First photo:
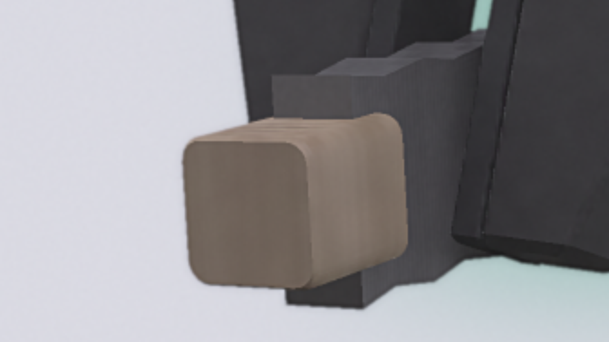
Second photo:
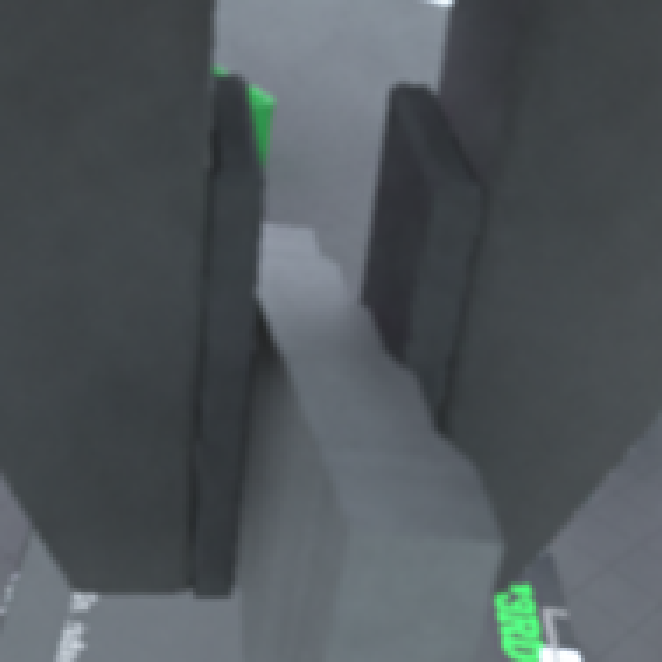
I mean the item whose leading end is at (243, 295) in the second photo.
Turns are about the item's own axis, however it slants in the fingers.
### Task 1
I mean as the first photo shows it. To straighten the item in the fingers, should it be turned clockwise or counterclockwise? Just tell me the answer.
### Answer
clockwise
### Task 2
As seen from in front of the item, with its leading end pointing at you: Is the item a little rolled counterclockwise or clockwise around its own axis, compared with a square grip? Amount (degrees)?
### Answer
5° counterclockwise
